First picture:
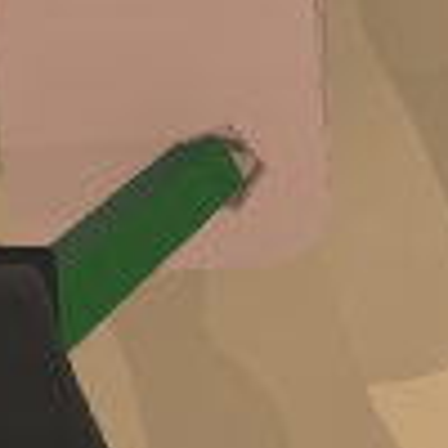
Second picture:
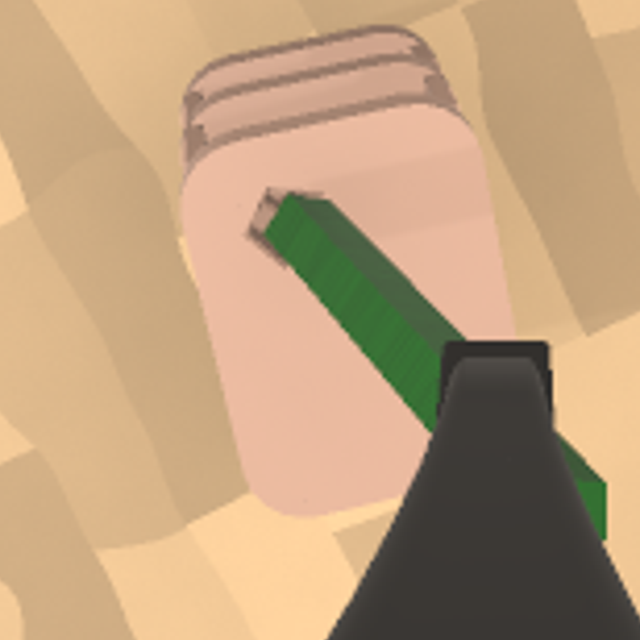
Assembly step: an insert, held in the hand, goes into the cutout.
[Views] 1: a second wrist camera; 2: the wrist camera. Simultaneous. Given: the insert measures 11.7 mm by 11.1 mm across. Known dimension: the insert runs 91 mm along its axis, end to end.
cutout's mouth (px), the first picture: [216, 169]
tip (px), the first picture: [205, 174]
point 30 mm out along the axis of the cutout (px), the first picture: [201, 248]
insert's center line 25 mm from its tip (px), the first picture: [144, 227]
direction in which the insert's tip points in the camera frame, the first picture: [0.42, -0.19, 0.89]
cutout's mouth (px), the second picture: [290, 225]
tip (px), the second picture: [301, 227]
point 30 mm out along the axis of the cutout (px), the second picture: [302, 303]
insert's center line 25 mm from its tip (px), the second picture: [357, 289]
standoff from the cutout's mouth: 1.5 mm
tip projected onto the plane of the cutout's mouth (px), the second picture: [300, 223]
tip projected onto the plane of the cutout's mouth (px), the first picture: [206, 170]
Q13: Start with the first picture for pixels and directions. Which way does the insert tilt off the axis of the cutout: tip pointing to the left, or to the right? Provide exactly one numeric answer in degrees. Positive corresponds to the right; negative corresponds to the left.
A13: 14.9
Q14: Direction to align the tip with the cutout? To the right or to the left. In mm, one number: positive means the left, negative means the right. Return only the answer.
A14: -1.4
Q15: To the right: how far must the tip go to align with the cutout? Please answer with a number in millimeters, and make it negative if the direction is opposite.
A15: 1.4
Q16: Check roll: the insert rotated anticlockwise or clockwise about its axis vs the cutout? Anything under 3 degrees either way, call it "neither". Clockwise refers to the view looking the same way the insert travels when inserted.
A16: clockwise
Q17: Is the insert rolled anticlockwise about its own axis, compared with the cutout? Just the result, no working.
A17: no
